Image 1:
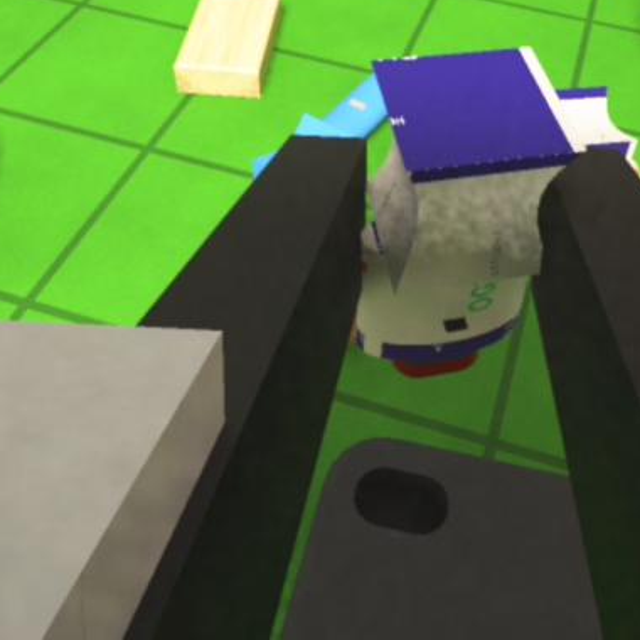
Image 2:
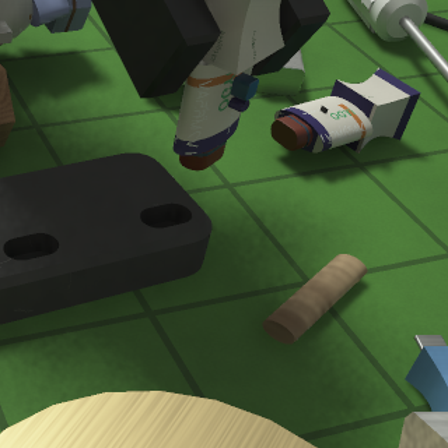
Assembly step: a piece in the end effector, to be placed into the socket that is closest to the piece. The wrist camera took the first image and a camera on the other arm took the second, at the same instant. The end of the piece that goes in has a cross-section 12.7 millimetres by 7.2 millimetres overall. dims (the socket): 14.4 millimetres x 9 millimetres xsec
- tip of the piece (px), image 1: [434, 353]
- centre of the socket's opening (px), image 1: [401, 500]
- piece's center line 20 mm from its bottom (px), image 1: [448, 263]
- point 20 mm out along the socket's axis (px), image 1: [409, 433]
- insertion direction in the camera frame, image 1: [-0.07, 0.74, 0.67]
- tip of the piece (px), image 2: [200, 157]
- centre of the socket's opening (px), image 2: [166, 215]
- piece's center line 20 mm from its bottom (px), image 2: [219, 77]
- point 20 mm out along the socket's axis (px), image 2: [179, 149]
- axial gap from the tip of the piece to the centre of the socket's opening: 24 mm
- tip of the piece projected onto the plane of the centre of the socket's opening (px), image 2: [181, 239]
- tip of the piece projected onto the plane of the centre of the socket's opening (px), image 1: [421, 438]
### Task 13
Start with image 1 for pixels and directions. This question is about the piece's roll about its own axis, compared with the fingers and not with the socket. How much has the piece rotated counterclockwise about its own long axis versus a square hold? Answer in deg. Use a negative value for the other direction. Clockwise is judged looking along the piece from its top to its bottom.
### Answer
17
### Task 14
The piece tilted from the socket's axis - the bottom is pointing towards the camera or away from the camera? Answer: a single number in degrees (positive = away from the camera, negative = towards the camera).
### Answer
0
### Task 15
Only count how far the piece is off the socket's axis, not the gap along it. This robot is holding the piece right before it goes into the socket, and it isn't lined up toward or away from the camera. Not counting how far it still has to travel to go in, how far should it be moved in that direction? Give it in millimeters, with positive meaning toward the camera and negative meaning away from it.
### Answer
+10 mm
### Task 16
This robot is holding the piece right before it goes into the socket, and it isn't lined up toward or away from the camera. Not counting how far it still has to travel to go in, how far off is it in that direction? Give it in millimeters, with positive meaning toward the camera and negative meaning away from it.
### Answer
-10 mm
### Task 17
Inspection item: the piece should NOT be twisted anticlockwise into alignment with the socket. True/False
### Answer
True
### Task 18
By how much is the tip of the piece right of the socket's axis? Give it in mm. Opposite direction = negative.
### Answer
2
